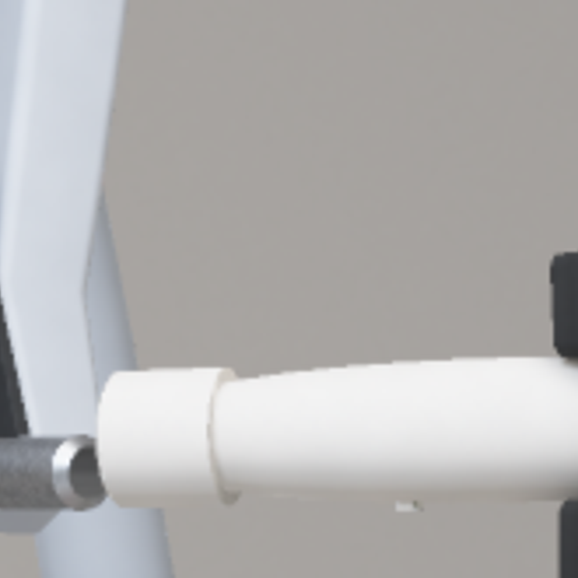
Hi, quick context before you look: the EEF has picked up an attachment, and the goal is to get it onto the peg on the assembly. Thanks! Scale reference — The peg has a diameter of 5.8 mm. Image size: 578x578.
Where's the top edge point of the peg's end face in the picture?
[89, 446]

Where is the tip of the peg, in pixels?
[89, 472]

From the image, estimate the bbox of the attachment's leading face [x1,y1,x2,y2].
[94, 372, 142, 507]

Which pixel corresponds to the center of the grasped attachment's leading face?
[119, 439]

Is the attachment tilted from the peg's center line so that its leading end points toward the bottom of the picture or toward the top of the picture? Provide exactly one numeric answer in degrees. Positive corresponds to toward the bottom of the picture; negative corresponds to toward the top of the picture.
0.1

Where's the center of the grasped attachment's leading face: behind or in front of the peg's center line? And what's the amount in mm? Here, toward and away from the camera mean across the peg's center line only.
0.8 mm behind

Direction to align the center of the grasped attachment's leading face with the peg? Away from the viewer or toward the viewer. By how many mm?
0.8 mm toward

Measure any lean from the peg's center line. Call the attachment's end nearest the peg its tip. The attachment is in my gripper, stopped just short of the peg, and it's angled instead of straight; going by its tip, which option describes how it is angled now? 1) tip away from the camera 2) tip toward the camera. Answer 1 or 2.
2

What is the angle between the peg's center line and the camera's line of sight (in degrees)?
35.1

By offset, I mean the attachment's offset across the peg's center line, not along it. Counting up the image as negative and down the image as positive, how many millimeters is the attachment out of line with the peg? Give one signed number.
-2.4 mm

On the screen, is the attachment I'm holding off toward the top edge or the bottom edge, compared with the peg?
top

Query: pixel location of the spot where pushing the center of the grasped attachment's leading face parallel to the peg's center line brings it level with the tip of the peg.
[98, 440]

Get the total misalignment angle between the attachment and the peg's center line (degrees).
33.4
